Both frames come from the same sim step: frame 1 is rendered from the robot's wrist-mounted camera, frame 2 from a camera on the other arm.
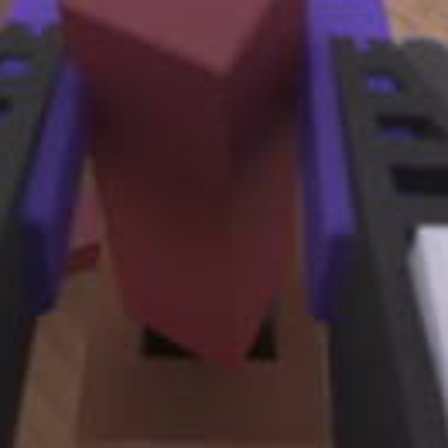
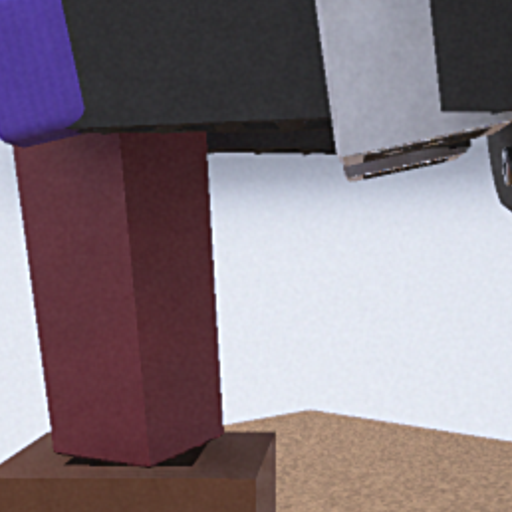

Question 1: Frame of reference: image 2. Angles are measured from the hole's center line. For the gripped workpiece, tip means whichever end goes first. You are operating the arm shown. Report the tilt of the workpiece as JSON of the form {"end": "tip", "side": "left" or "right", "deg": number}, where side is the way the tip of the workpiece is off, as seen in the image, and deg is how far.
{"end": "tip", "side": "right", "deg": 2.3}

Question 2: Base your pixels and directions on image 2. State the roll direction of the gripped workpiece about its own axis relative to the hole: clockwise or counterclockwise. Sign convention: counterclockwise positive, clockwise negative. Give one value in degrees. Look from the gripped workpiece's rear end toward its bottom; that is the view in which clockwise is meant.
-27.3

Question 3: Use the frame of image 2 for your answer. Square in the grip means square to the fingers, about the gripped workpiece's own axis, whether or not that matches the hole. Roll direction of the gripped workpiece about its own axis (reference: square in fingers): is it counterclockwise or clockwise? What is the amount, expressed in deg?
27.4° clockwise

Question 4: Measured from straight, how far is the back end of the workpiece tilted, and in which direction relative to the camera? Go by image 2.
4.1°, toward the camera

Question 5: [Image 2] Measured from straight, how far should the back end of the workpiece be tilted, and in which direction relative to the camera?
4.1°, away from the camera

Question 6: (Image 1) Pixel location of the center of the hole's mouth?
[211, 287]

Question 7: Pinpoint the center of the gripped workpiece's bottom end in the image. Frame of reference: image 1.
[210, 284]

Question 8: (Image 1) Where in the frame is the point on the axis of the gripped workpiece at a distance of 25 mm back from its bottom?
[204, 191]

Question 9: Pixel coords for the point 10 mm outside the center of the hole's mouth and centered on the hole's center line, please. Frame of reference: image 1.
[214, 255]

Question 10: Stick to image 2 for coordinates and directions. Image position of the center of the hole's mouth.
[140, 452]

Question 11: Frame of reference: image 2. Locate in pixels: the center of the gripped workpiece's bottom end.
[140, 445]

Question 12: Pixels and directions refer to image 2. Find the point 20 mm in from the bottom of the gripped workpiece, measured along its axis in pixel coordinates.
[126, 301]

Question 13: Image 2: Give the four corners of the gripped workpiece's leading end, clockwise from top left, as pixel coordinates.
[58, 454], [131, 425], [219, 436], [149, 468]

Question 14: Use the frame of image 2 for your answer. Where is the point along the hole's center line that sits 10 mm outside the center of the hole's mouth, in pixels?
[136, 381]

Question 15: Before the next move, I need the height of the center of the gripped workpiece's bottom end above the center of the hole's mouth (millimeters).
0.9

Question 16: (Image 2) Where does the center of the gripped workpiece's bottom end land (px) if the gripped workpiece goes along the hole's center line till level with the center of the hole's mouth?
[140, 452]

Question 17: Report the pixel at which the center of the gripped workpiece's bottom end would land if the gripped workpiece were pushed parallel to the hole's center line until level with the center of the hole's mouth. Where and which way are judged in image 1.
[210, 287]

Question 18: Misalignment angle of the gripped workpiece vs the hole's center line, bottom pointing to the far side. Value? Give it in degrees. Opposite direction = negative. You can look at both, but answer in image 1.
-1.1

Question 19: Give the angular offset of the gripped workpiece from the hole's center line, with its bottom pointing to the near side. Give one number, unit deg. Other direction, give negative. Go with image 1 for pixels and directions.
+1.1

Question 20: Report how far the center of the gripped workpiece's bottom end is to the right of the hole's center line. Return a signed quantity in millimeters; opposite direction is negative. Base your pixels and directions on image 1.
-0.1
